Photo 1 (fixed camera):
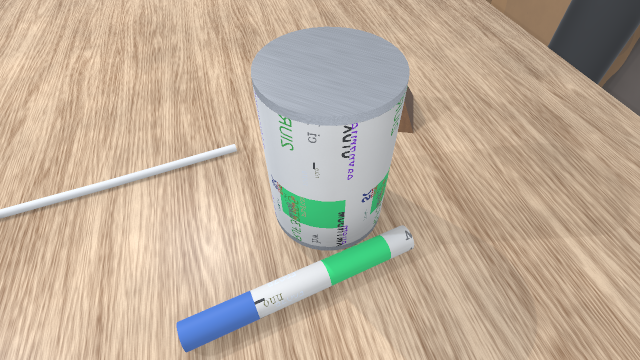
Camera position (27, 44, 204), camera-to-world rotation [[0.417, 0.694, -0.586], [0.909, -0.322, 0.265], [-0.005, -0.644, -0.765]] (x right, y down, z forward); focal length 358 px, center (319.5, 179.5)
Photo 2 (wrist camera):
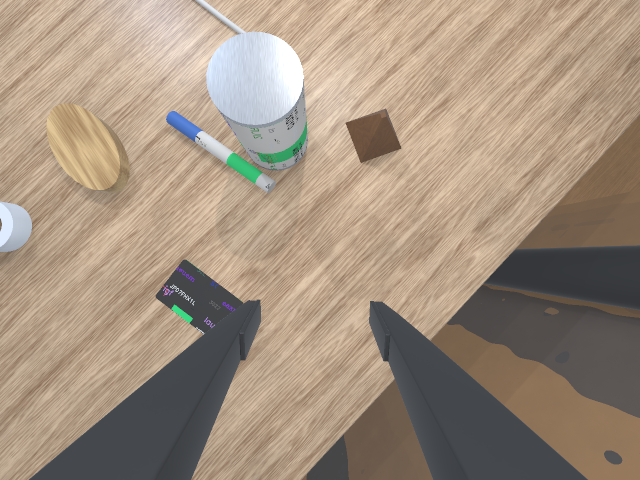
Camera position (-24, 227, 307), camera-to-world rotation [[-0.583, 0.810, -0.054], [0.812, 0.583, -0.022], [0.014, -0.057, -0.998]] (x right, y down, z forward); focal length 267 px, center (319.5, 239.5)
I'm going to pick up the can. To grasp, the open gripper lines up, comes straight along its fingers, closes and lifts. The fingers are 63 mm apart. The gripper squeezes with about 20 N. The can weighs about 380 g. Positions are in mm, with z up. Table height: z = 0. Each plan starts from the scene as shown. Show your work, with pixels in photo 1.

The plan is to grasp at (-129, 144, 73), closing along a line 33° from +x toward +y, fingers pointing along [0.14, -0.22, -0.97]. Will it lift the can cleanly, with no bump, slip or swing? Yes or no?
Open fingertips: (320, 71) and (412, 104)
Their height above the table: 73 mm
Way in: clear.
The fingers overlap it by 11 mm from their tips.
They only catch its edge, so the first finger pushes it aside.
Answer: No

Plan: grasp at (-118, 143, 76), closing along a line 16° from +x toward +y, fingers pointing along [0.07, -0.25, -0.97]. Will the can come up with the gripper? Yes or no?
Open fingertips: (336, 71) and (414, 121)
Their height above the table: 76 mm
Way in: clear.
The fingers overlap it by 32 mm from their tips.
They meet a corner or a slope.
That's too steep for friction to hold.
Answer: No
